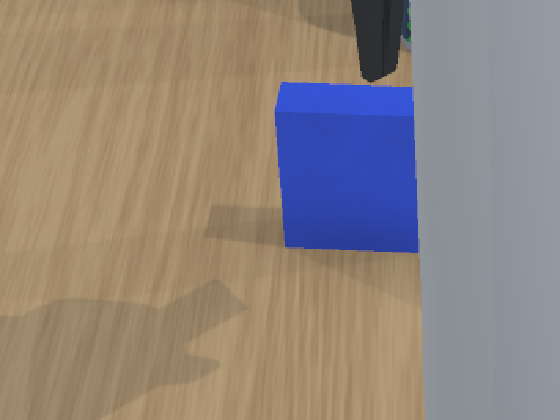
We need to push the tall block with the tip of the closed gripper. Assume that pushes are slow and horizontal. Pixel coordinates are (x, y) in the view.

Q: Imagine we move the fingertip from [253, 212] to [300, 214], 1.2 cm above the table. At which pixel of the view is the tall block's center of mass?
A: [355, 169]

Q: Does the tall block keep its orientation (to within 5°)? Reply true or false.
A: true
